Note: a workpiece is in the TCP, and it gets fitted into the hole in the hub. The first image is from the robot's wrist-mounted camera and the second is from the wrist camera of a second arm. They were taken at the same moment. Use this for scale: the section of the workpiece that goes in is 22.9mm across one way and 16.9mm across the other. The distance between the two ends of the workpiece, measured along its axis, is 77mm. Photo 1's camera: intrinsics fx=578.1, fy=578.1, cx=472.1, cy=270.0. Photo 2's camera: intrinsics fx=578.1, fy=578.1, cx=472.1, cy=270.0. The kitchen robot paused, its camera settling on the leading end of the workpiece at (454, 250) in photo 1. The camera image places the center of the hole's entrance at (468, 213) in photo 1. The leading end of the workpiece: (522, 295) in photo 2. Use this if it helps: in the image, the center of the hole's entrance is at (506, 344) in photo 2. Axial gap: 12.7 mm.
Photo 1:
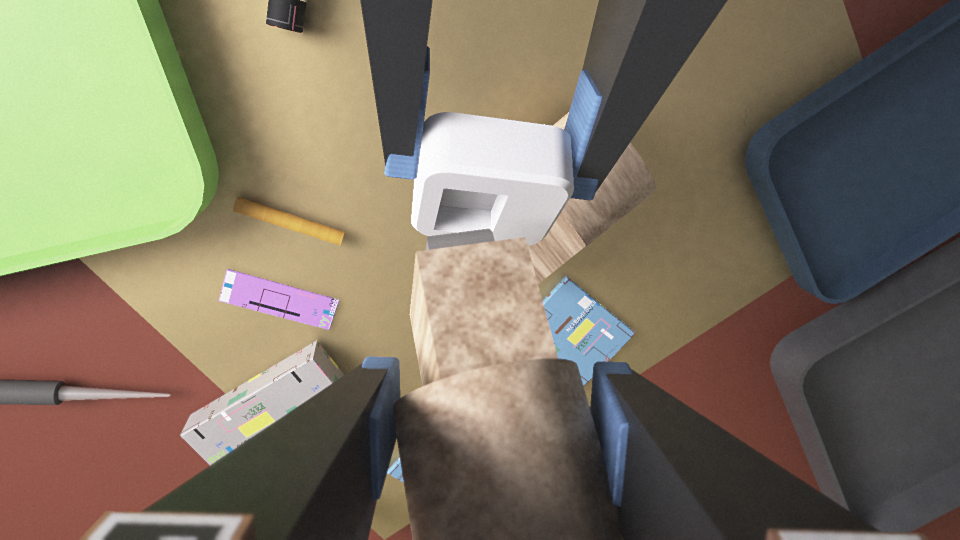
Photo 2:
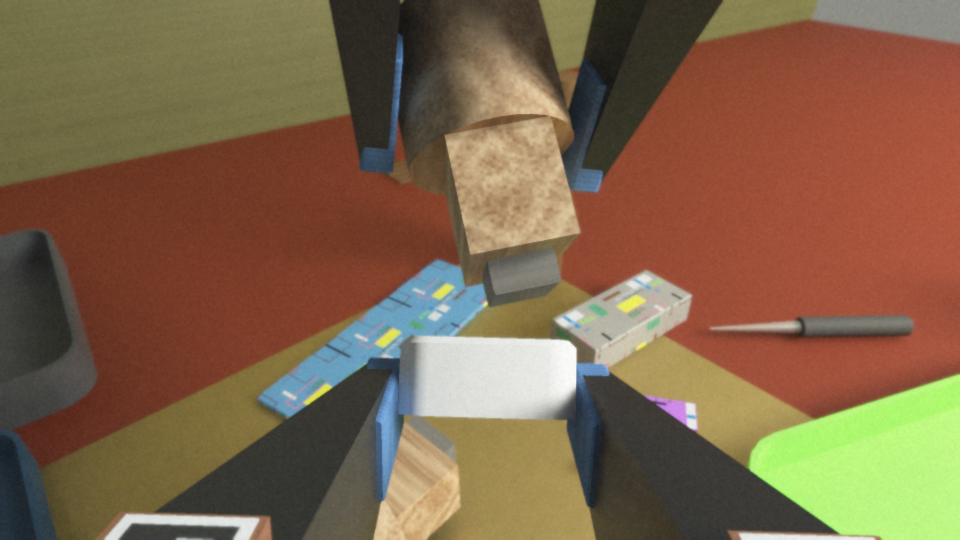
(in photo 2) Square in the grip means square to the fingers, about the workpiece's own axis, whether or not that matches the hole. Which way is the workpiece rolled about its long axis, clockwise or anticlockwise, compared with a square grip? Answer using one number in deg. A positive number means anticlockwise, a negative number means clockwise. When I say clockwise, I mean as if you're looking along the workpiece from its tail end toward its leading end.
-8
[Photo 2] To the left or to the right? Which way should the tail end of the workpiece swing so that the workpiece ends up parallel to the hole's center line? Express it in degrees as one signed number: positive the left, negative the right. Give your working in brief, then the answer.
Leading end at (522, 295)
50 mm back along its center line: (482, 121)
If it were straight, that would be at (524, 118)
The difference has a component of 42.1 px to the left
At about 3.59 px/mm, that's 42.1 / 3.59 = 11.7 mm
Its tail end leans asin(11.7 / 50) = 14° that way, so its leading end points to the right
So: -14
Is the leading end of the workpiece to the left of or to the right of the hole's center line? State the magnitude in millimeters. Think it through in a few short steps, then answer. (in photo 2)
Leading end at (522, 295), hole at (506, 344)
Gap along the axis ≈ 12.7 mm
Pushed straight in, it lands at (522, 344)
Its miss has a component of 15.0 px to the right
Scale that way ≈ 3.87 px/mm
Offset = 15.0 / 3.87 = 3.9 mm
So: Right, 3.9 mm
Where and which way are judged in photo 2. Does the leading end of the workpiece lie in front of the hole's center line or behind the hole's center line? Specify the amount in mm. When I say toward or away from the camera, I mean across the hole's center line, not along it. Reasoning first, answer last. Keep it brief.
Photo 2: leading end at (522, 295), hole at (506, 344)
Photo 1: leading end at (454, 250), hole at (468, 213)
Let g be the gap along the axis, d the offset away from photo 2's camera, and s the offset to the right in photo 2
s ≈ 3.9 mm
In photo 2 it looks 12.8 mm out along the axis: 1.0 g - 0.07 d = 12.8
In photo 1 it looks 10.0 mm out along the axis: 0.87 g + 0.49 d - 0.11 s = 10.0
Solving: g = 12.7 mm, d = -1.3 mm
So: In front, 1.3 mm
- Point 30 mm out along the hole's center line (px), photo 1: (465, 313)
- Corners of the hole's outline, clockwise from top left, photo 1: (443, 188), (508, 195), (490, 235), (433, 229)
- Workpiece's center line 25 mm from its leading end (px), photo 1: (473, 338)
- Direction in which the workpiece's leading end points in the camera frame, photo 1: [-0.21, -0.91, 0.37]
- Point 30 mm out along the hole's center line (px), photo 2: (508, 232)
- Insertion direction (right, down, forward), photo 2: [-0.03, 0.98, -0.19]
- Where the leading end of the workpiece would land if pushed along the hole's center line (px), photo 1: (456, 209)
